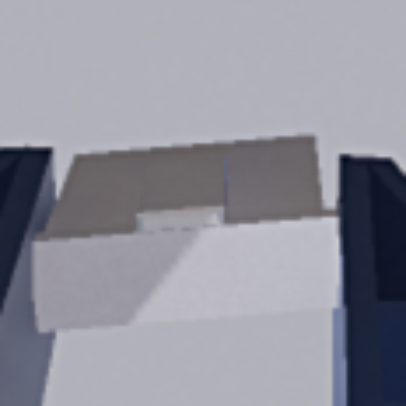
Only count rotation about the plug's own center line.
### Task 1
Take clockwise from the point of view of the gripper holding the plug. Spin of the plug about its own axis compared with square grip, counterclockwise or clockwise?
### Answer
Counterclockwise
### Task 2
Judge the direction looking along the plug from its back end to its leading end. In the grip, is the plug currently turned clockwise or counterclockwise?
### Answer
Counterclockwise
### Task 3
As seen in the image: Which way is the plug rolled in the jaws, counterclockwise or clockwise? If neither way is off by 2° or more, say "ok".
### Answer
Counterclockwise
